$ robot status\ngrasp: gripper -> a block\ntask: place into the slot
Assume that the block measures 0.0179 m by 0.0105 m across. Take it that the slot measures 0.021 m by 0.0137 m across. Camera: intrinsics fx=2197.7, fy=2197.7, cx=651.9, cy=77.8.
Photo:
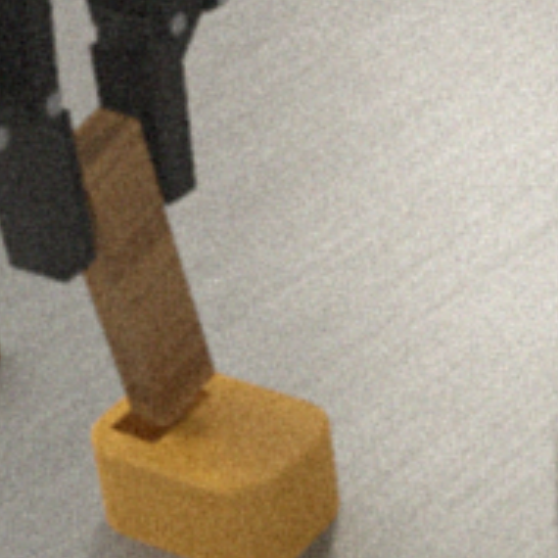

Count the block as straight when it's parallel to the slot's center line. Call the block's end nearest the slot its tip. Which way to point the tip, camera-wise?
Toward the camera.

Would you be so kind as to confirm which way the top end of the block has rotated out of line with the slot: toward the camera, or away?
Toward

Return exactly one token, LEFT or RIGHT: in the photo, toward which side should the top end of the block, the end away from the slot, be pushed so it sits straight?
RIGHT

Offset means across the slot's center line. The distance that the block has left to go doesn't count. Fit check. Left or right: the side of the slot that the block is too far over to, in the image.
Right
